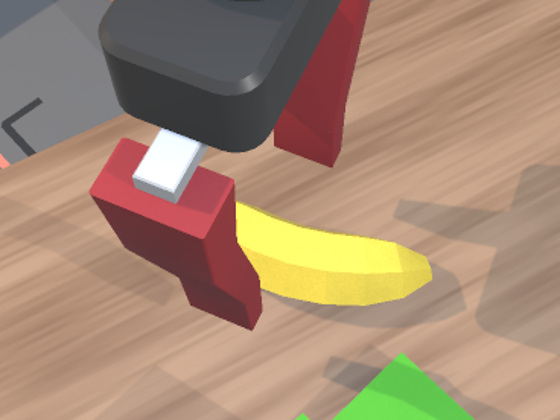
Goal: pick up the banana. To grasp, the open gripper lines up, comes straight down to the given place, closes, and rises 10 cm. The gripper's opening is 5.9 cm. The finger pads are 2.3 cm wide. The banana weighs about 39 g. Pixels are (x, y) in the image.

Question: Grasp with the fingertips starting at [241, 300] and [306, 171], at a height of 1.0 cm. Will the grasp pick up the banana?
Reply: Yes
